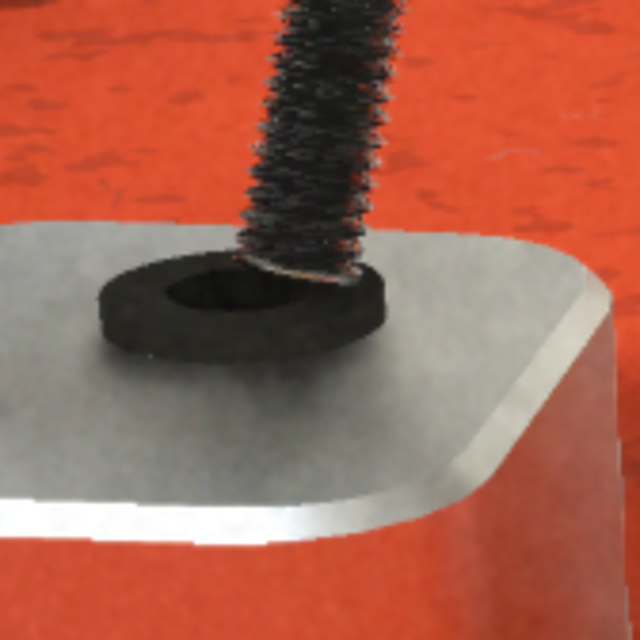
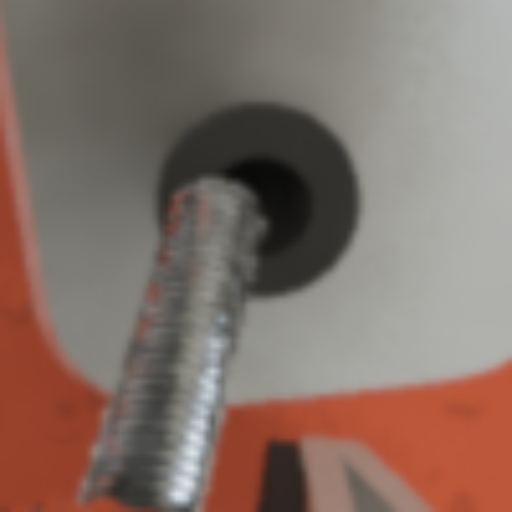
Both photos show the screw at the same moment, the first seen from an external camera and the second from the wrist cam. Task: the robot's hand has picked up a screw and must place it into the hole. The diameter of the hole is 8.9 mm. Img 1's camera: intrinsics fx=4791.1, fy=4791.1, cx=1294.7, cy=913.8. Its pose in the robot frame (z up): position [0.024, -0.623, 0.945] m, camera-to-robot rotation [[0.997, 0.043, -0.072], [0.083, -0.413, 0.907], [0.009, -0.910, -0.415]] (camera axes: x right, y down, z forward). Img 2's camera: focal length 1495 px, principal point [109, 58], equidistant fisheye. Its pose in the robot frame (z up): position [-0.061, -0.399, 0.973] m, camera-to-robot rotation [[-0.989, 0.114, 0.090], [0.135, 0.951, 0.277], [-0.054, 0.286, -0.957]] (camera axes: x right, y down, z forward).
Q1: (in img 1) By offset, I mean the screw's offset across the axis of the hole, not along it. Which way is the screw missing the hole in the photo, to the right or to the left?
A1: It's missing it to the right.

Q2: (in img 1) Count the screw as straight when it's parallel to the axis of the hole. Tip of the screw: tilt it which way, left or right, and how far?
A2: 14.7° to the right

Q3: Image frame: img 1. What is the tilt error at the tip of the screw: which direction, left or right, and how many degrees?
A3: Left, 14.7°

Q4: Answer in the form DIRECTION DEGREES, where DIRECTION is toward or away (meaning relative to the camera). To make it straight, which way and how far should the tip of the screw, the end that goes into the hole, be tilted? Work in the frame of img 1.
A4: away 9.4

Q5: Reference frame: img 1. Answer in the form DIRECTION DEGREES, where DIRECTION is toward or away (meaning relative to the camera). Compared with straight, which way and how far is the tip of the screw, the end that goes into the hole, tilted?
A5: toward 9.4

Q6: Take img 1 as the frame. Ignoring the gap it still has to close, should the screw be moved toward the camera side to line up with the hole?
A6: No
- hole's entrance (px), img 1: [242, 289]
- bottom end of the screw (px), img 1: [295, 271]
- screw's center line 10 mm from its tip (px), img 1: [325, 107]
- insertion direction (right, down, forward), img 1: [-0.01, 0.91, 0.41]
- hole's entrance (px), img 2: [258, 207]
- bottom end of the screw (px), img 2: [218, 216]
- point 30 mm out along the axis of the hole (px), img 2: [276, 385]
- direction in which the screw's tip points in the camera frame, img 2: [0.21, -0.51, 0.83]
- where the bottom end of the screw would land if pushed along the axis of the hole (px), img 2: [217, 210]
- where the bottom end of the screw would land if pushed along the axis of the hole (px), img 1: [296, 291]
